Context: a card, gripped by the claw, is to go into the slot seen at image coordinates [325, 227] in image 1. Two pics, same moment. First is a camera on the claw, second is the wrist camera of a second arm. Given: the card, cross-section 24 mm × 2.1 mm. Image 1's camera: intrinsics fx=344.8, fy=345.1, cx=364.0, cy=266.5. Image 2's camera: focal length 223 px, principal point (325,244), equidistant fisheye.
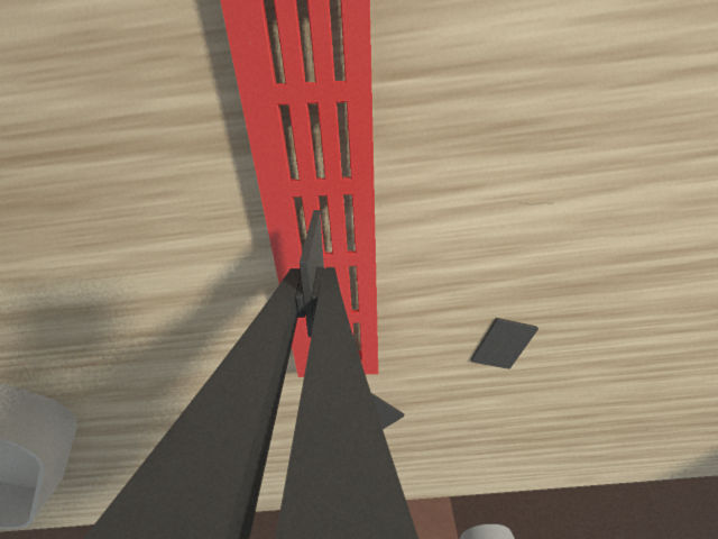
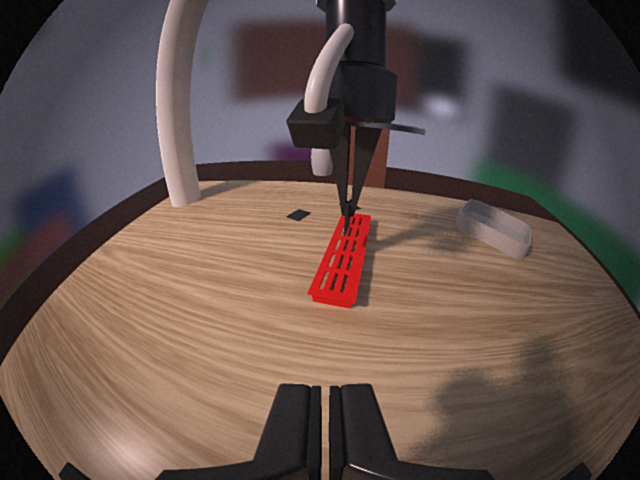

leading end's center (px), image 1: (319,243)
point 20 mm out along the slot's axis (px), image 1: (320,252)
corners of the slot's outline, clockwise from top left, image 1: (317,196), (326,196), (332,254), (324,255)
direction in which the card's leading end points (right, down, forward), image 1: [-0.02, -0.53, 0.85]
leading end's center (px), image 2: (346,230)
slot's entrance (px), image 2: (346,244)
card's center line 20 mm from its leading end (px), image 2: (348,213)
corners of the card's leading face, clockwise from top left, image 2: (348,225), (349,225), (345,235), (343,235)
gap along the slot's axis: 21.3 mm
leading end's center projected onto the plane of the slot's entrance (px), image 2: (345,246)
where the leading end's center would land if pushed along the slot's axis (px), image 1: (324,217)
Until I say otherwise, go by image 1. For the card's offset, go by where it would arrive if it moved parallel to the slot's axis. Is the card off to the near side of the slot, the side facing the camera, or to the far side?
near
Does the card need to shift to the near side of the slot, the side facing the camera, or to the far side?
far
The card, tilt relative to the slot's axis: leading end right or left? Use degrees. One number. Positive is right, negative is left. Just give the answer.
0
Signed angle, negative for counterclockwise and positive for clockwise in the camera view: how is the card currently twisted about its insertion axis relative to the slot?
2°
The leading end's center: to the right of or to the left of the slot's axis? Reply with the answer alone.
left
